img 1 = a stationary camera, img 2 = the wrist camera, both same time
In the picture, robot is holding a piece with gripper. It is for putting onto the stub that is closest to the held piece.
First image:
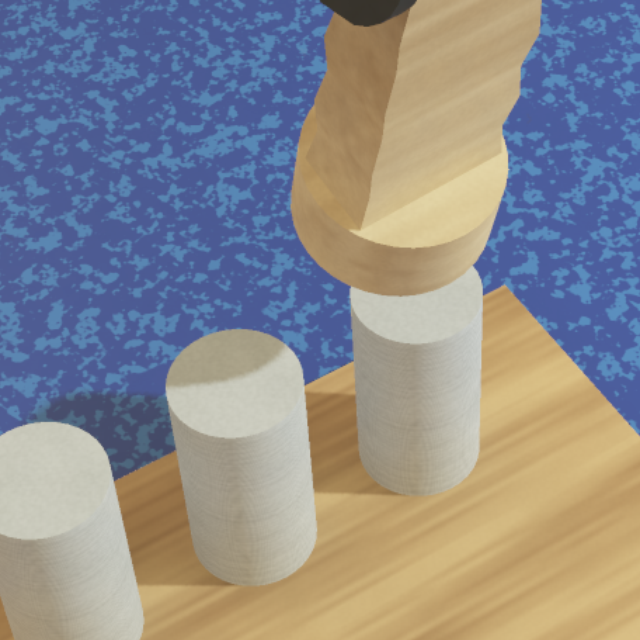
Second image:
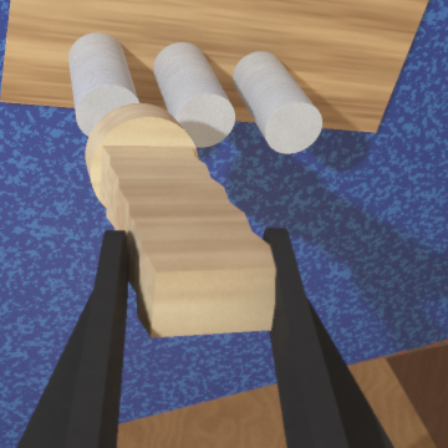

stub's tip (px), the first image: (416,292)
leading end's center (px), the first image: (391,208)
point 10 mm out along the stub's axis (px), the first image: (415,250)
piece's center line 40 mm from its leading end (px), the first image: (428,51)
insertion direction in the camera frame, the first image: [0.02, 0.63, 0.77]
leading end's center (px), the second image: (136,152)
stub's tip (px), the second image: (108,113)
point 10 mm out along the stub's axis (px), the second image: (112,130)
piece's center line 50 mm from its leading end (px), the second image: (176,227)
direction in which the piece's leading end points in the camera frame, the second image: [-0.23, -0.22, 0.95]
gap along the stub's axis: 24.5 mm
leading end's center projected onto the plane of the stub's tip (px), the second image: (125,110)
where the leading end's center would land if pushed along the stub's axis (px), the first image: (394,313)

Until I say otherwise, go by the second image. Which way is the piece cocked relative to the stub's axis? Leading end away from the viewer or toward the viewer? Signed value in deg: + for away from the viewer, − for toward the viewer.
13.7

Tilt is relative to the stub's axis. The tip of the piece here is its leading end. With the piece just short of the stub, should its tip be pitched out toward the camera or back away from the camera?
Out toward the camera

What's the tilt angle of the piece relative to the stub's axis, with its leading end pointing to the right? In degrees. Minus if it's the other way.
-4.6

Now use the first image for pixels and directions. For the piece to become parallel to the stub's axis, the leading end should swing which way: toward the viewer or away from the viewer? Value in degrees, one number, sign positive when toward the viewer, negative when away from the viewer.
12.0

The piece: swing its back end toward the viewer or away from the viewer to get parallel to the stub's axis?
away

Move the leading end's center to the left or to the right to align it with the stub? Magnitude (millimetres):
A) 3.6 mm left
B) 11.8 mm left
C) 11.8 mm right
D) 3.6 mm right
D
